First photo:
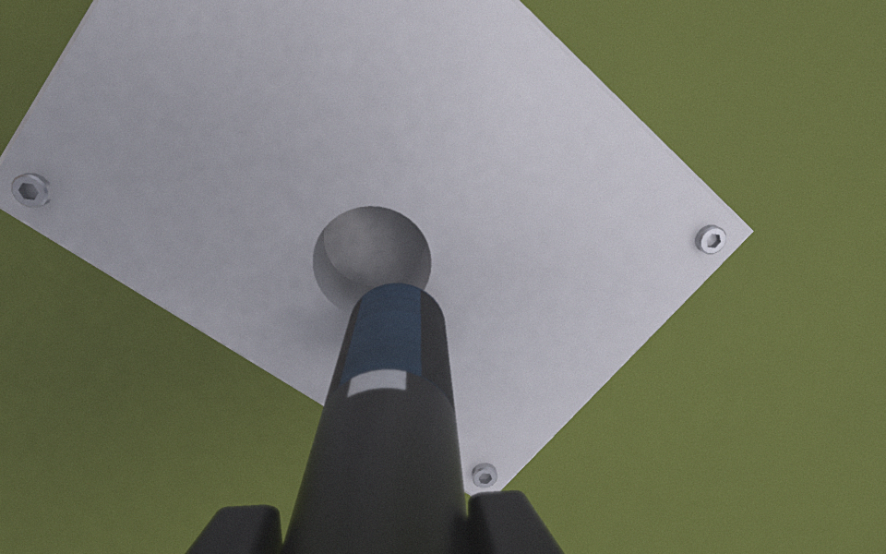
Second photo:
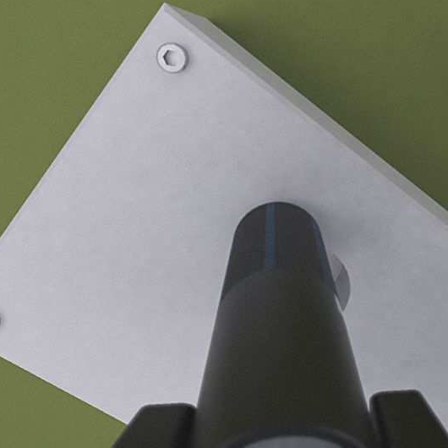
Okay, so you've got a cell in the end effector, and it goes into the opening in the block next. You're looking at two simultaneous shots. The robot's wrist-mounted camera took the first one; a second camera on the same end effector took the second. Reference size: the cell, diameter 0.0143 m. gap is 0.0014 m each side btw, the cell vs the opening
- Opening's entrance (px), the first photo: [372, 264]
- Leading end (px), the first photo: [397, 326]
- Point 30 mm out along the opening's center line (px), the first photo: [362, 364]
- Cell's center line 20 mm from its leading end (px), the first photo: [391, 400]
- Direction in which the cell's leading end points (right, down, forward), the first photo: [-0.05, -0.33, 0.94]
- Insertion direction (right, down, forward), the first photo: [-0.10, -0.33, 0.94]
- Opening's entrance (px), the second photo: [300, 290]
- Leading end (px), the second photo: [278, 243]
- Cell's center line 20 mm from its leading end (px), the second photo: [279, 302]
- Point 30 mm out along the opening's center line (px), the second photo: [301, 410]
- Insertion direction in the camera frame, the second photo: [-0.10, -0.27, 0.96]
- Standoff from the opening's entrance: 2 mm
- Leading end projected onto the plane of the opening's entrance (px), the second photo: [278, 239]
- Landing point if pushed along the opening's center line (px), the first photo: [397, 322]

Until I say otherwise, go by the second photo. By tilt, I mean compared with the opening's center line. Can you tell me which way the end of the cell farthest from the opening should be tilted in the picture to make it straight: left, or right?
Left

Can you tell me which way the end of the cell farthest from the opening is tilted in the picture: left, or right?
Right

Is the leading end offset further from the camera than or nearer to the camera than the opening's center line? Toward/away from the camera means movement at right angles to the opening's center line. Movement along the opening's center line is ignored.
Nearer

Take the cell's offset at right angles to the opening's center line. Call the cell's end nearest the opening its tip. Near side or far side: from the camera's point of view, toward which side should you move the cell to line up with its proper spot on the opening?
Far side

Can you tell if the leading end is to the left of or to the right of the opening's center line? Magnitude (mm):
4 mm left

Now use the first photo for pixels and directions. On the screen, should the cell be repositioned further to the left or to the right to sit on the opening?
It should be repositioned further to the left.

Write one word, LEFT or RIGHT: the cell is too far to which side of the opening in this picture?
RIGHT
